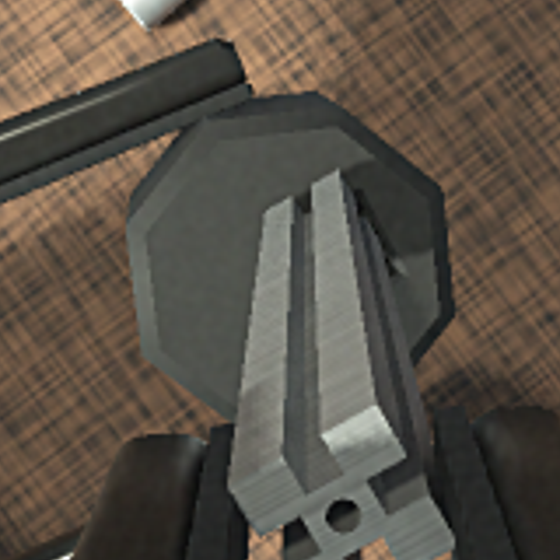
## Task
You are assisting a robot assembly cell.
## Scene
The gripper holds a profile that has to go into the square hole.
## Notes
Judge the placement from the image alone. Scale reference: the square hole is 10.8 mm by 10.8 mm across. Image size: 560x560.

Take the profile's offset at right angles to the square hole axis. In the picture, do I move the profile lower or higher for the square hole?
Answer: Move it lower in the picture.
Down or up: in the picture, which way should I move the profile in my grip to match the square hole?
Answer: down
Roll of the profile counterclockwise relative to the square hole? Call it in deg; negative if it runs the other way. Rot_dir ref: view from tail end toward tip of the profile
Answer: 1
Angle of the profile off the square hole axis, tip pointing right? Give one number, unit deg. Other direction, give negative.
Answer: 5
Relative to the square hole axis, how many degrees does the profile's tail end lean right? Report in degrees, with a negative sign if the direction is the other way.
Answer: -5
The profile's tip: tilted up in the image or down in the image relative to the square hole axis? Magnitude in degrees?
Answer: 2° up
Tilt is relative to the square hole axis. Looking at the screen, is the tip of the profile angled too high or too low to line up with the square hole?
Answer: Too high
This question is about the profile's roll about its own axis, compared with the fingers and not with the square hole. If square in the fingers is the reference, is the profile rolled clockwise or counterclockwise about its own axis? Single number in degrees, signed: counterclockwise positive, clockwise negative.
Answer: 25
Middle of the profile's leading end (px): (322, 226)
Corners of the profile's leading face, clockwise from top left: (265, 211), (338, 169), (379, 241), (307, 282)
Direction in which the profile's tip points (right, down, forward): [-0.03, -0.18, 0.98]
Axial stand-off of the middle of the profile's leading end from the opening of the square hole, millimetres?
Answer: Can't tell exactly from nearly end-on: roughly 0 to 18 mm. A side view would settle it.
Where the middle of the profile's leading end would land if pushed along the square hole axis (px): (321, 224)
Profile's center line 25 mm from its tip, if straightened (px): (345, 258)
